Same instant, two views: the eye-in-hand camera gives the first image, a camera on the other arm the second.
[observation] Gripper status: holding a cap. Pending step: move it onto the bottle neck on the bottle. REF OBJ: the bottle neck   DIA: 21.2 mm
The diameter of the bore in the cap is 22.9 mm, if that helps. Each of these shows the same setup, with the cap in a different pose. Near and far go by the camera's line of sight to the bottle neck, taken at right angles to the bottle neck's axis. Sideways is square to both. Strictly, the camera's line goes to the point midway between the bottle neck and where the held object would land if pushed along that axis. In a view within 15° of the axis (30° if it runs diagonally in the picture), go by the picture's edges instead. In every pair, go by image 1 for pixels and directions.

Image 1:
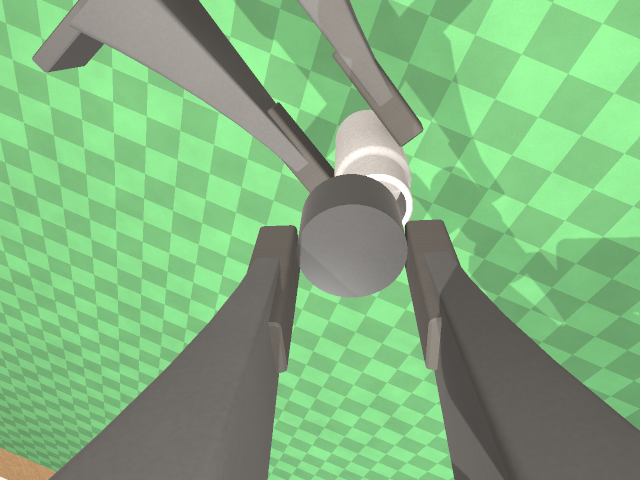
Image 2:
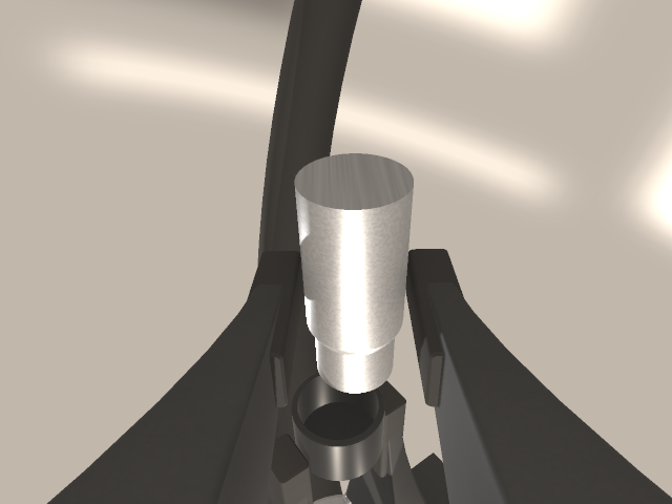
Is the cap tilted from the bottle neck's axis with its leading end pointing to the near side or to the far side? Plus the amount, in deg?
0°
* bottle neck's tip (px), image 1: (376, 208)
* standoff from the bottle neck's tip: 9.8 mm

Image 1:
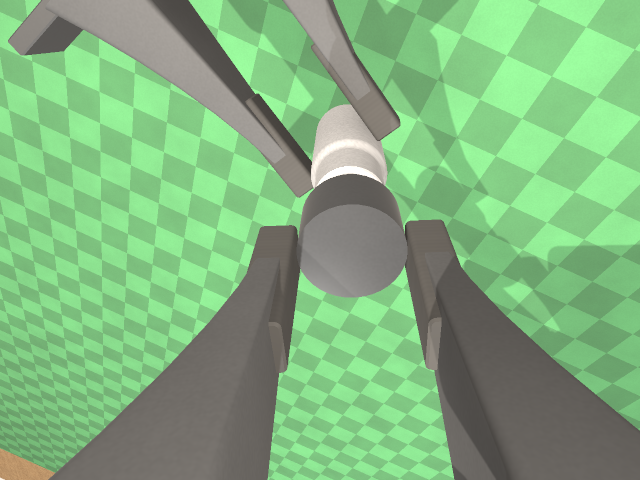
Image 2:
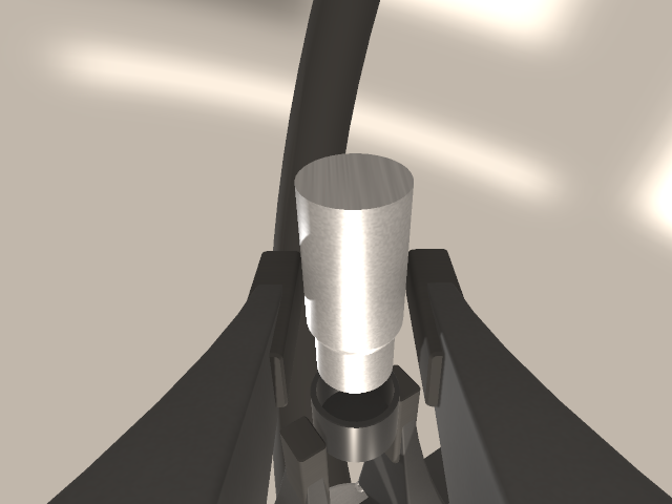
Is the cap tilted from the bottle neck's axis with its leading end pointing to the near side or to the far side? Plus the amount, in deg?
0°
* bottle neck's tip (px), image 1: (349, 200)
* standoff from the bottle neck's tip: 10.9 mm

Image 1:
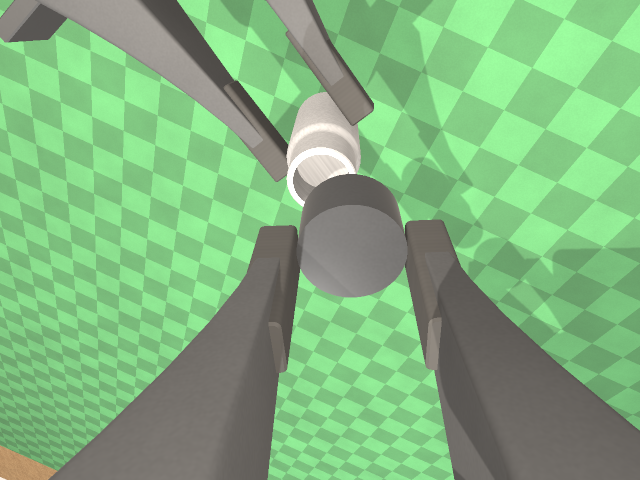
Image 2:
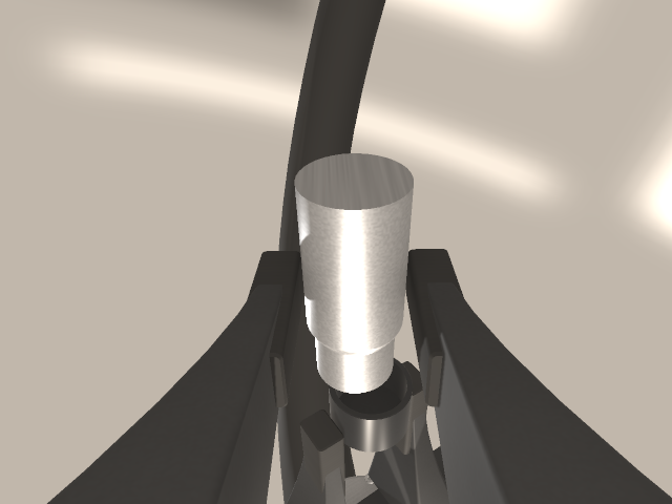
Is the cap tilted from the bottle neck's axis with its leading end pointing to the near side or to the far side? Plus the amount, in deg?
0°
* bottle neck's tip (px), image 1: (321, 181)
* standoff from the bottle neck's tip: 17.8 mm

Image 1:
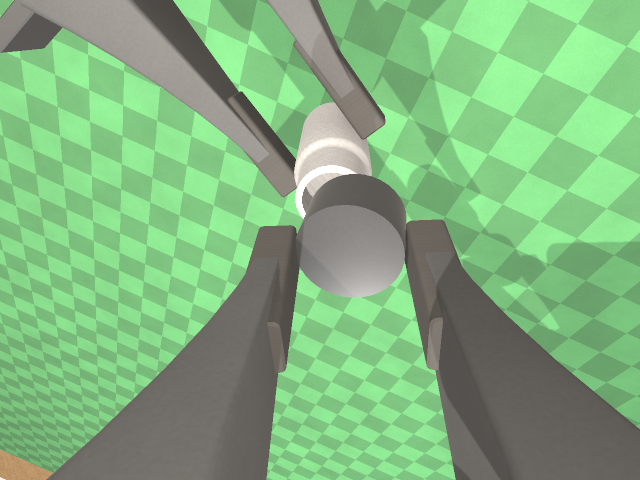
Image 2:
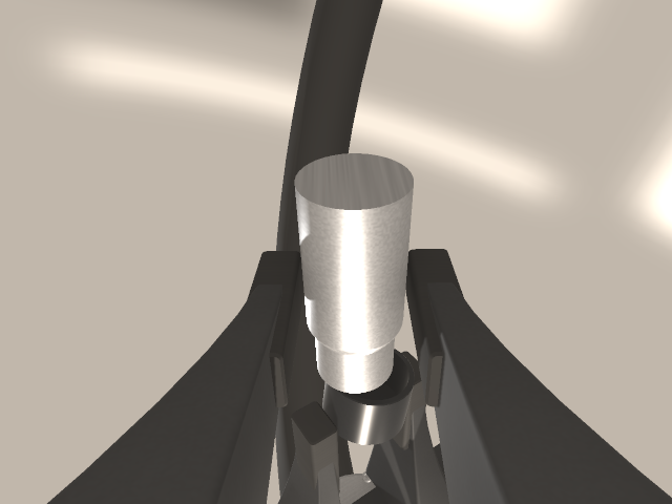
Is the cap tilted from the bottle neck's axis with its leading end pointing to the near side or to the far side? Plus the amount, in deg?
0°
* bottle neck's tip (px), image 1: (332, 200)
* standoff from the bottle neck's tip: 8.8 mm

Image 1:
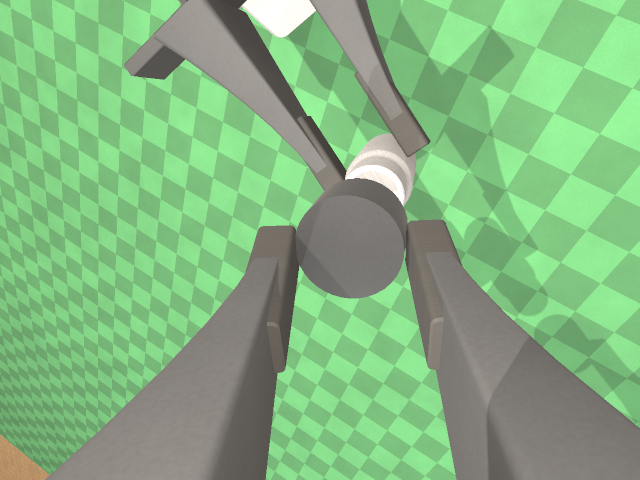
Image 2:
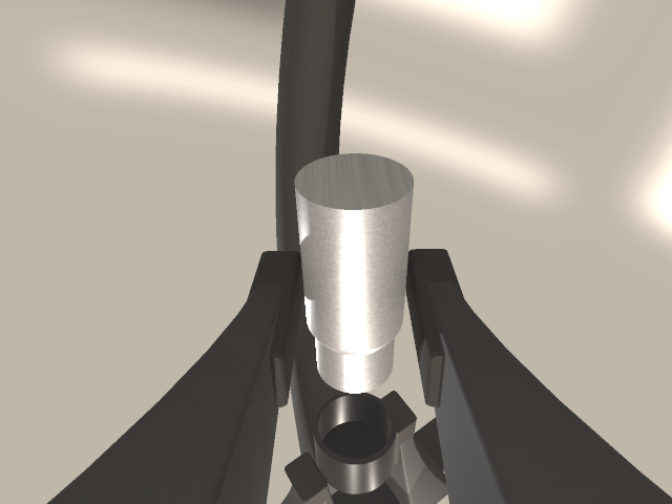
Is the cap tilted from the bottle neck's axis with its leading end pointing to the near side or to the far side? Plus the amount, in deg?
0°
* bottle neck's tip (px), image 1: (372, 196)
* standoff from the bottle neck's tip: 29.1 mm

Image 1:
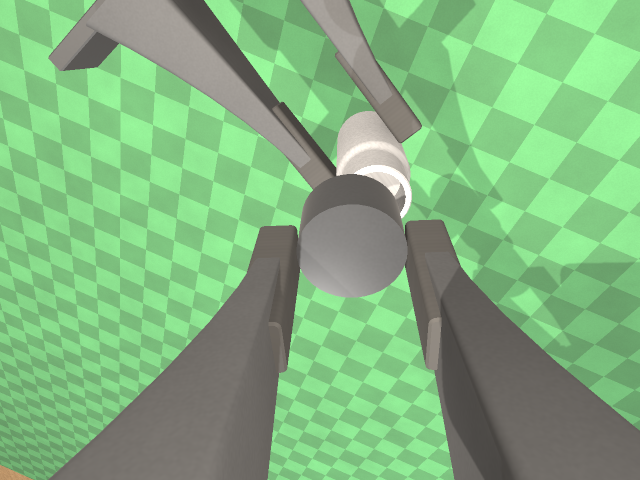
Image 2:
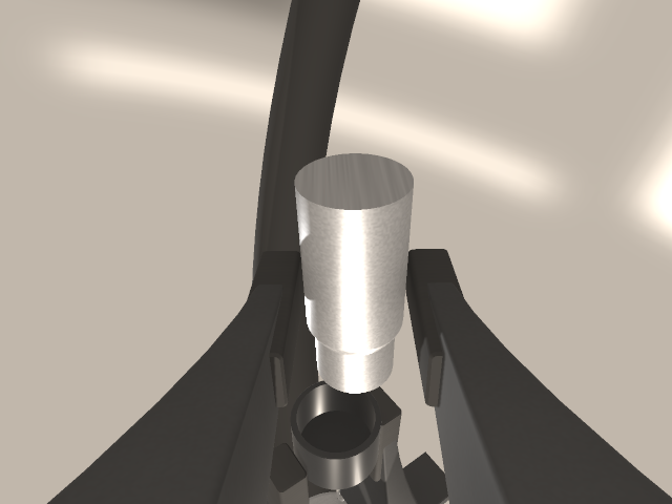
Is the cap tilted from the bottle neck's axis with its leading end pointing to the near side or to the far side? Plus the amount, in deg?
near side, 2°
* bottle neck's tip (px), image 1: (376, 199)
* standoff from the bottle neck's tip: 15.8 mm
